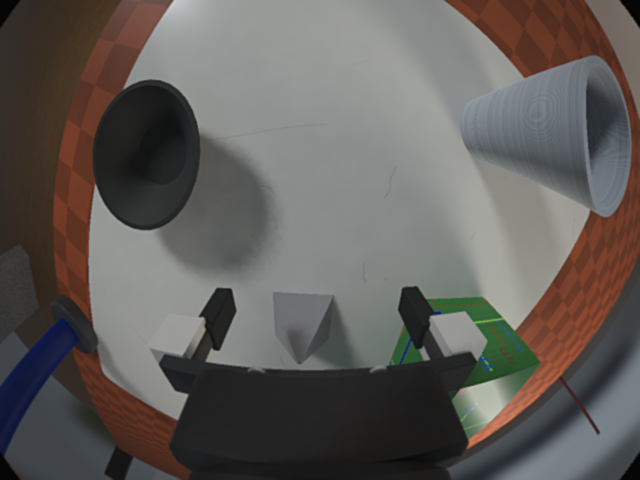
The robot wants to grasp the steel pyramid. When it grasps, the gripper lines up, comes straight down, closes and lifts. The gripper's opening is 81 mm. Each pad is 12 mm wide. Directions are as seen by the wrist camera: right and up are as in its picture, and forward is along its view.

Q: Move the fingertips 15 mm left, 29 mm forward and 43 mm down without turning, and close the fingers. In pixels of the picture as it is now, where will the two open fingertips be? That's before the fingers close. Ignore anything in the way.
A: (233, 350) and (358, 352)

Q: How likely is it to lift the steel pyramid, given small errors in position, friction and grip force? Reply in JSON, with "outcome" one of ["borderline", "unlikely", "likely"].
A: {"outcome": "borderline"}

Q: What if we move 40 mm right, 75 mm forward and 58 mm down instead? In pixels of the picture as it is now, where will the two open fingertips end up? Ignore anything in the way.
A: (318, 345) and (410, 339)

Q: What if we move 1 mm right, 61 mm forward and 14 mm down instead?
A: (265, 298) and (373, 297)

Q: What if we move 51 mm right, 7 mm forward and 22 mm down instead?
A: (338, 338) and (470, 324)

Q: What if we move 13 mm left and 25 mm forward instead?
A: (228, 289) and (364, 289)

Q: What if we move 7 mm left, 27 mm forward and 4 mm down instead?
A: (240, 295) and (374, 295)

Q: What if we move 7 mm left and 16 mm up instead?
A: (220, 267) and (387, 266)

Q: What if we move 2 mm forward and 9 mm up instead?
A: (235, 281) and (399, 279)
